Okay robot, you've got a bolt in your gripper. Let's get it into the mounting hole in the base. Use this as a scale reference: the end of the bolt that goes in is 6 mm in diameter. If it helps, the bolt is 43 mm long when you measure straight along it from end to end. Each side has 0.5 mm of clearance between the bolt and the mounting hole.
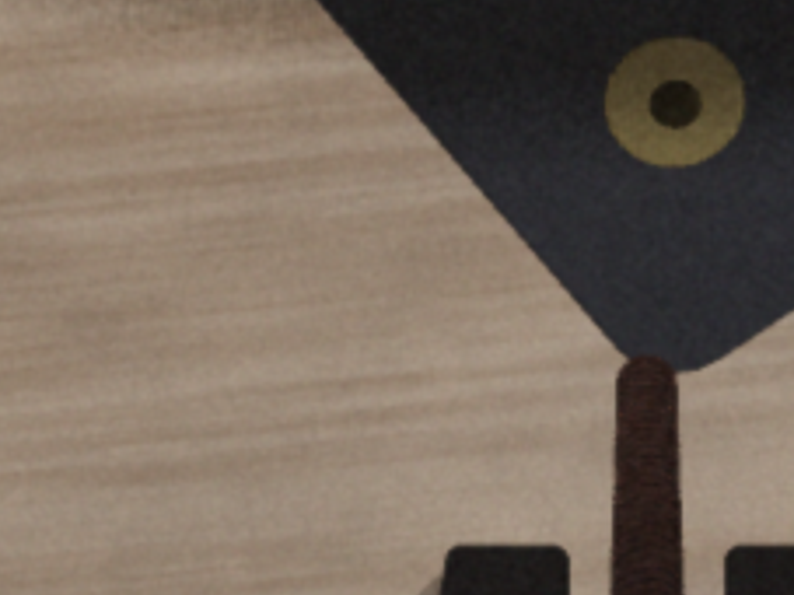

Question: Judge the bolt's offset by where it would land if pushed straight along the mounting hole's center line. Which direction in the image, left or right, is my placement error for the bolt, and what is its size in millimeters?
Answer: Left, 7.3 mm

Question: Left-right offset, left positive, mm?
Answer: 7.3 mm

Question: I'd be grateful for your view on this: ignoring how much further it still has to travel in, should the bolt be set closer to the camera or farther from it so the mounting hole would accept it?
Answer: farther

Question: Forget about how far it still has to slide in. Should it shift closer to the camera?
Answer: No

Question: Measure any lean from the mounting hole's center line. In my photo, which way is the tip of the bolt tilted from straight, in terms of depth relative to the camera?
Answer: Away from the camera

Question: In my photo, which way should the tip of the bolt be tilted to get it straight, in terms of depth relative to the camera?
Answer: Toward the camera

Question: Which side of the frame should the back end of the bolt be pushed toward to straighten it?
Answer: Right

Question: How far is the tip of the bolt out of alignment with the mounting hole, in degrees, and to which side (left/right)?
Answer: 3.3 degrees, right

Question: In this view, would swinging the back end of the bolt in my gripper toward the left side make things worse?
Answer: Yes
